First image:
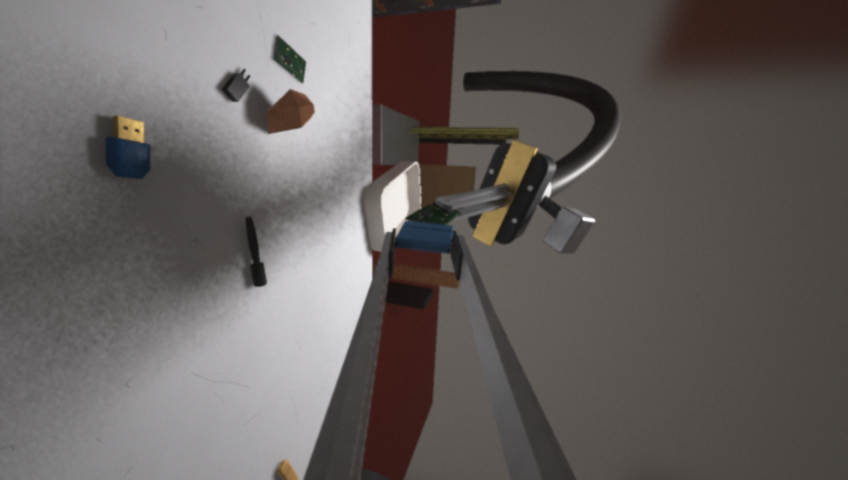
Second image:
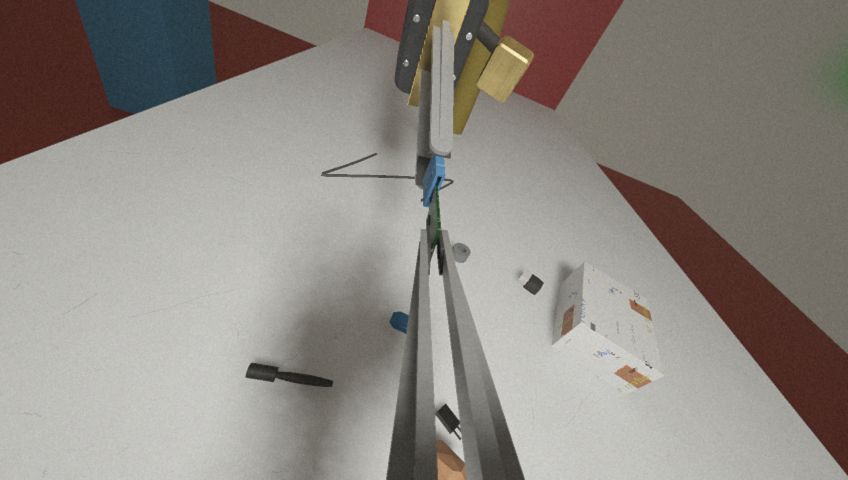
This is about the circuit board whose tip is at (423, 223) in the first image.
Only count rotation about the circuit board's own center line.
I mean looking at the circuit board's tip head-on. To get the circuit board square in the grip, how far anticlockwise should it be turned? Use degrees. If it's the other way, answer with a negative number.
-11
